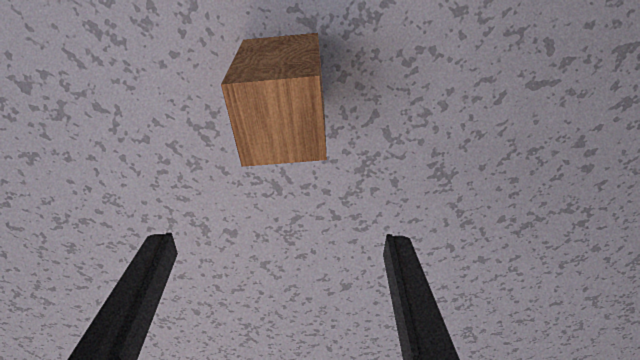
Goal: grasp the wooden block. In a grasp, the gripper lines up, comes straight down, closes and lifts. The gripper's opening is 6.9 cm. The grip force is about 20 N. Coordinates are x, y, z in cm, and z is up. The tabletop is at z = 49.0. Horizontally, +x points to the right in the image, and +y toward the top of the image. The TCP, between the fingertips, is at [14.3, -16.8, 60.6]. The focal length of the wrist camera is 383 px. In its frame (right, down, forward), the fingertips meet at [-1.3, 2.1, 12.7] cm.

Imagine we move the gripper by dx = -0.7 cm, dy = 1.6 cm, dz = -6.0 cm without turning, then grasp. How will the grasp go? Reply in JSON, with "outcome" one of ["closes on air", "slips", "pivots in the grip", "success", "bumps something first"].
{"outcome": "success"}

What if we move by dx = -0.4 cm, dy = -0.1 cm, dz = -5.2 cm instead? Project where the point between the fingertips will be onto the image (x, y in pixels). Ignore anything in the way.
[279, 158]

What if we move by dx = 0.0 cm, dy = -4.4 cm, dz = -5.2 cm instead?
[293, 229]
